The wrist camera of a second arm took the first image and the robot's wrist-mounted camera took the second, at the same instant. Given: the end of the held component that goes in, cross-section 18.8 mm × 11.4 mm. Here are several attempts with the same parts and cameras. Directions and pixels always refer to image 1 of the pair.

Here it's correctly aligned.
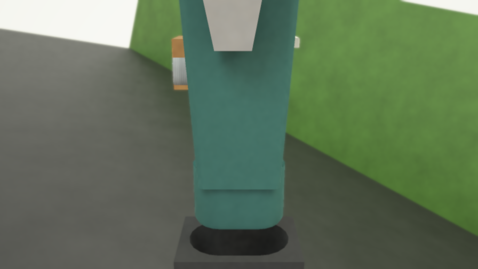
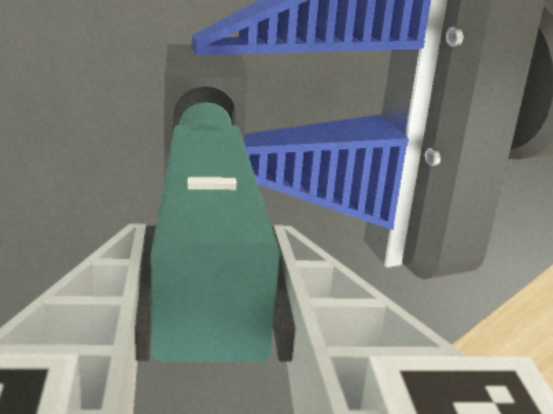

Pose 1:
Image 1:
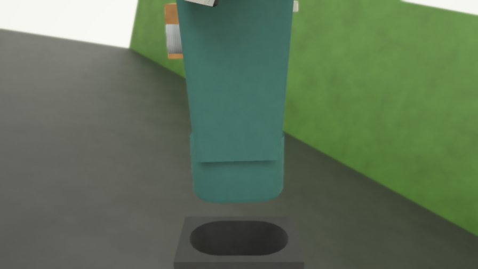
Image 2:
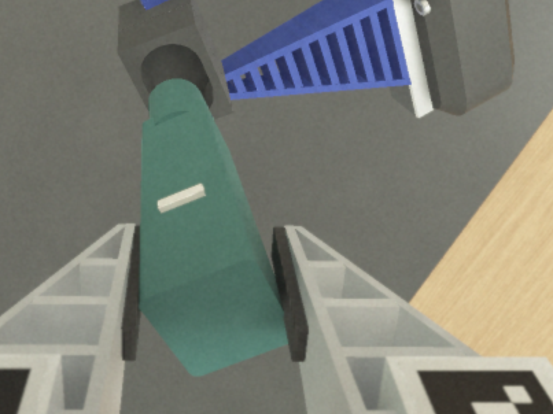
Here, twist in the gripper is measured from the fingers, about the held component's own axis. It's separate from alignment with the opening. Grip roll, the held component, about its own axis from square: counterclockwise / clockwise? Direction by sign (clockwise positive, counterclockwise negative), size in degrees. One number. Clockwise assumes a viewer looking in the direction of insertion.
-24

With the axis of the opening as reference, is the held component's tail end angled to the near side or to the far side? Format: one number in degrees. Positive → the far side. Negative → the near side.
-2

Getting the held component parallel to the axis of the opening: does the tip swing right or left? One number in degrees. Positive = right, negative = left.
-1

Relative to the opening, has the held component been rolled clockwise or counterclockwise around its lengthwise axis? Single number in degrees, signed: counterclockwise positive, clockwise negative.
2

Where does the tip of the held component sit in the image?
(238, 189)

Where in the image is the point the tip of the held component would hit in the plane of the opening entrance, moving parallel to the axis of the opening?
(238, 237)

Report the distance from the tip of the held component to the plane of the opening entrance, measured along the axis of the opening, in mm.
11.2

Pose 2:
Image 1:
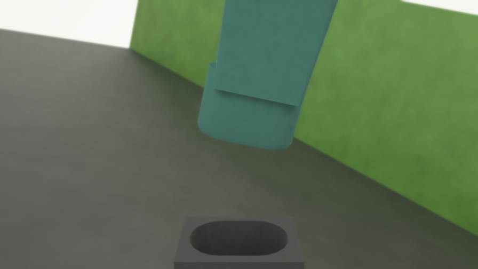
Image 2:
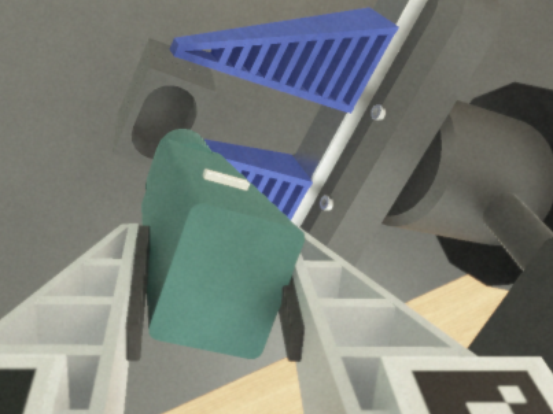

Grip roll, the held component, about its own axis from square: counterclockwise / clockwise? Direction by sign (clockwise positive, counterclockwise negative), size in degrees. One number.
18

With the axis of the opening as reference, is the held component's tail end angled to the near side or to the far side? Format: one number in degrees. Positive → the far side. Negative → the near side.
-1

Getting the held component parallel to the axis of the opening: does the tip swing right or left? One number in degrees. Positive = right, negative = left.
13

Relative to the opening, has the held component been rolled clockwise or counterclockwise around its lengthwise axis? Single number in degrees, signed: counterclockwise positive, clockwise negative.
3

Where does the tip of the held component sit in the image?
(244, 135)

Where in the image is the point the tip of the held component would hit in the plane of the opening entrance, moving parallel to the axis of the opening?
(243, 241)

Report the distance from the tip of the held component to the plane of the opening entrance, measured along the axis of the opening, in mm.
23.6

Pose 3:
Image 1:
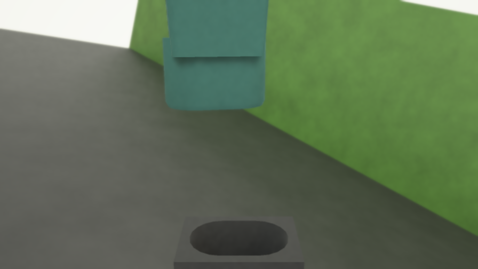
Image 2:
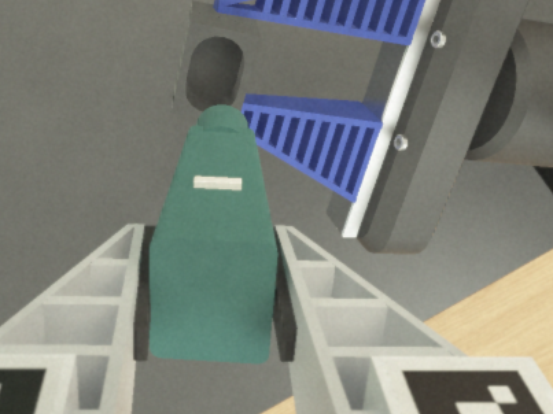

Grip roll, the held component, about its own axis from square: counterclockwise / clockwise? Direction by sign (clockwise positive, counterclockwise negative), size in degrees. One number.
0

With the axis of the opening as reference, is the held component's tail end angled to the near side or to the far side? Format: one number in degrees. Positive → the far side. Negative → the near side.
3

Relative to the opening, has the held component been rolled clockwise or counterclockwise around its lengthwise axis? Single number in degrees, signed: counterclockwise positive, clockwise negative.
10

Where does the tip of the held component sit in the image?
(215, 104)

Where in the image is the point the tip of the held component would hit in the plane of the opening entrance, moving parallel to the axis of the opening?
(218, 242)

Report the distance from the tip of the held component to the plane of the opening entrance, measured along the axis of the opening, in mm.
30.0
